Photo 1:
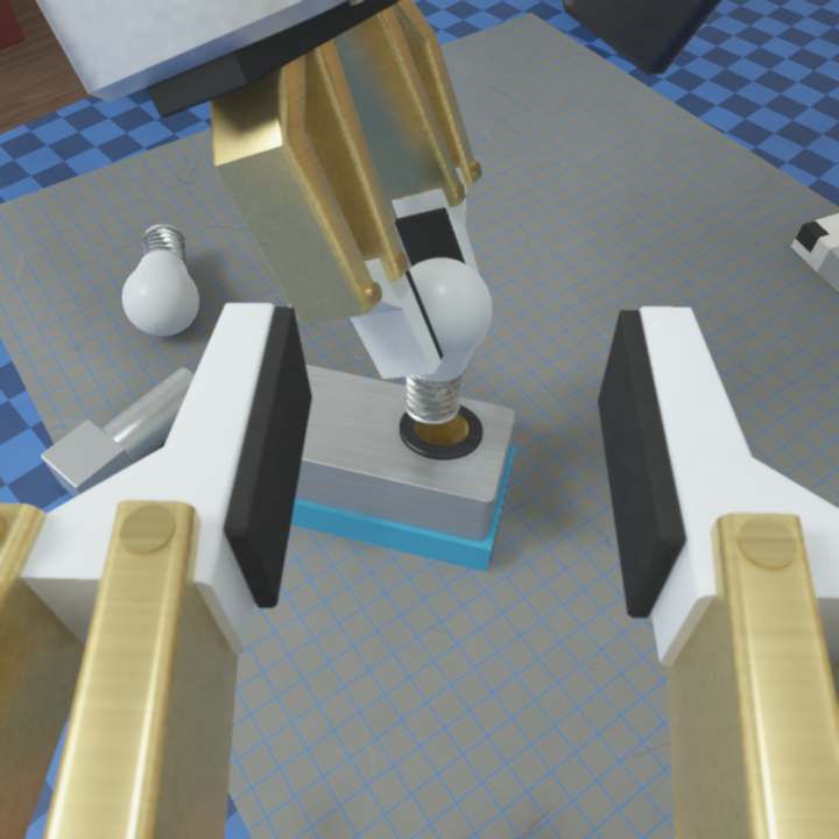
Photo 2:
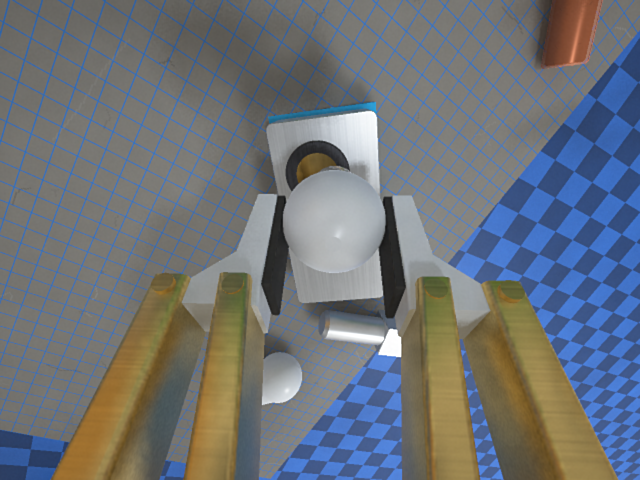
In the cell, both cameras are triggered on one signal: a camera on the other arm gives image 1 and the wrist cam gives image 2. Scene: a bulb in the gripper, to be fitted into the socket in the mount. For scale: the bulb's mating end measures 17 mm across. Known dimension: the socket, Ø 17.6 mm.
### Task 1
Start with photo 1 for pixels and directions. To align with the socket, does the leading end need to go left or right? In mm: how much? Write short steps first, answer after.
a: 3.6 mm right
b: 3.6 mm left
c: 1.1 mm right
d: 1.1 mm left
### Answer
Leading end at [431, 407], socket at [441, 426]
Gap along the axis ≈ 13.2 mm
Pushed straight in, it lands at [428, 438]
Its miss has a component of 11.2 px left
Scale that way ≈ 3.15 px/mm
Offset = 11.2 / 3.15 = 3.6 mm
So: a
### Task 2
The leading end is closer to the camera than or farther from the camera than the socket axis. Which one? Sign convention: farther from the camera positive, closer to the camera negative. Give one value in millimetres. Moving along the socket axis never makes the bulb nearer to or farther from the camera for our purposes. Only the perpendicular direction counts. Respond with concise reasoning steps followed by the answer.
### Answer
Photo 1: leading end at [431, 407], socket at [441, 426]
Photo 2: leading end at [334, 187], socket at [317, 174]
Let g be the gap along the axis, d the offset away from photo 1's camera, and s the offset to the right in photo 1
s ≈ -3.6 mm
In photo 1 it looks 5.5 mm out along the axis: 0.74 g + 0.67 d + 0.01 s = 5.5
In photo 2 it looks 7.3 mm across the axis (right is positive): -0.87 d - 0.5 s = 7.3
Solving: g = 13.2 mm, d = -6.3 mm
So: -6.3
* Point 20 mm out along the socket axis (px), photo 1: [446, 378]
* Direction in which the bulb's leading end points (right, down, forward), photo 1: [-0.06, 0.74, 0.67]
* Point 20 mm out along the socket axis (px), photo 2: [314, 187]
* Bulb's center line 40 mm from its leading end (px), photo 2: [333, 229]
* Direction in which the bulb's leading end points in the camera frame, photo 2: [0.05, -0.43, 0.90]
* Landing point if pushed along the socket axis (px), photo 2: [334, 178]
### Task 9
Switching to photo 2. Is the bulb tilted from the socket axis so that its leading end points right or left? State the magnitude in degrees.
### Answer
0 degrees
